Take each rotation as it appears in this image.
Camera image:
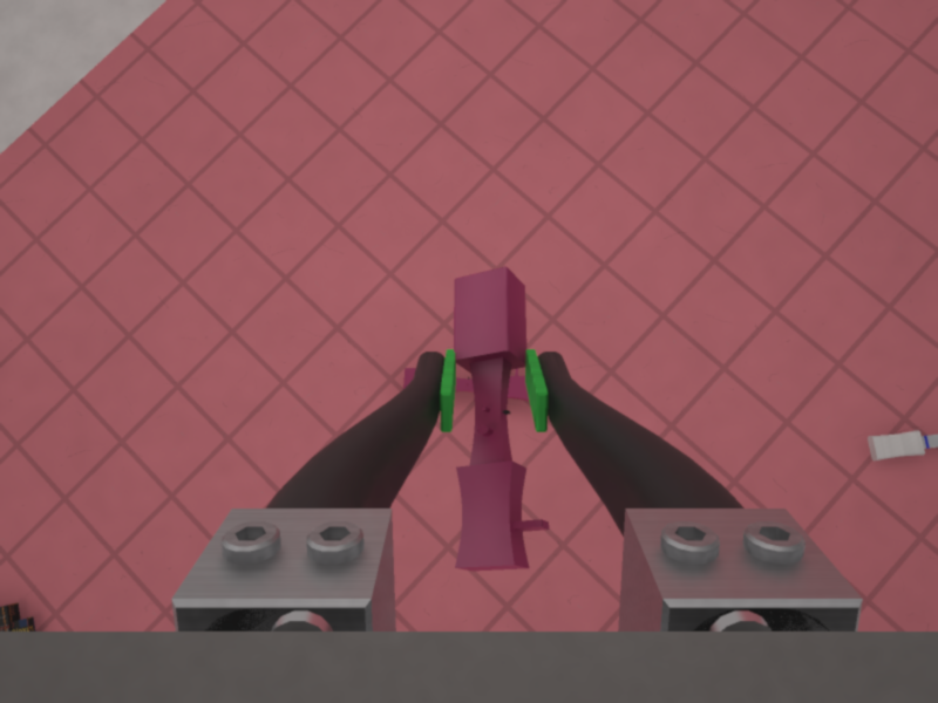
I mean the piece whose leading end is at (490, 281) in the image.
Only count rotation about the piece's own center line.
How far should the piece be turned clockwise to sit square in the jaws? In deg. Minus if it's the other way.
+27

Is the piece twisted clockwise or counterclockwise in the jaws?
counterclockwise
